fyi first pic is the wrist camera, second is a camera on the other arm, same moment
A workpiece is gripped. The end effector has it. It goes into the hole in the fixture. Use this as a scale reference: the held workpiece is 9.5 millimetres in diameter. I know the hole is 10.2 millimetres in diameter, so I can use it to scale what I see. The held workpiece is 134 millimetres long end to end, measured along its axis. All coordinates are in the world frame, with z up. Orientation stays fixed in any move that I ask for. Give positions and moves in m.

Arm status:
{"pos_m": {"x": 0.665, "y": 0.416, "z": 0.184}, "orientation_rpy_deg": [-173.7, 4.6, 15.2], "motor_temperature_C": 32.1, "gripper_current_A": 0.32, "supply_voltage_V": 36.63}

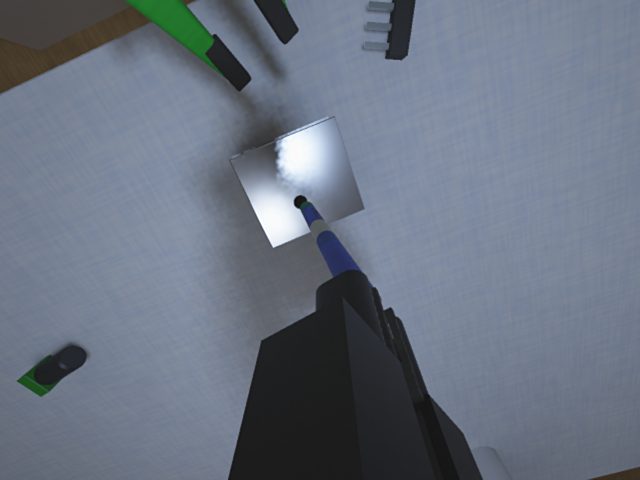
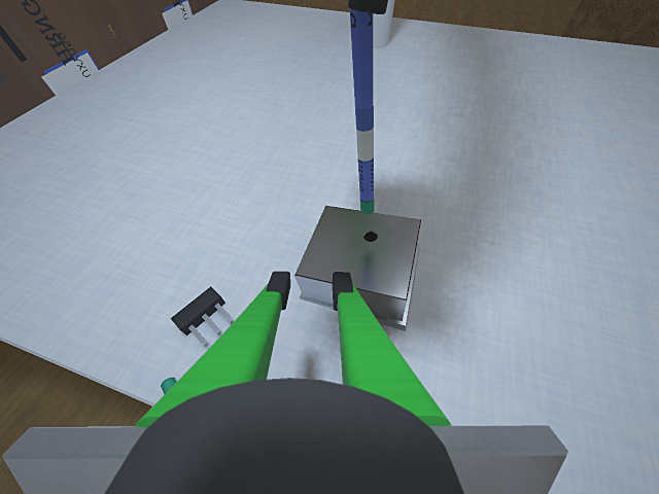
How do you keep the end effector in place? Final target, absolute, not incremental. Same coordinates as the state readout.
{"x": 0.665, "y": 0.416, "z": 0.184}
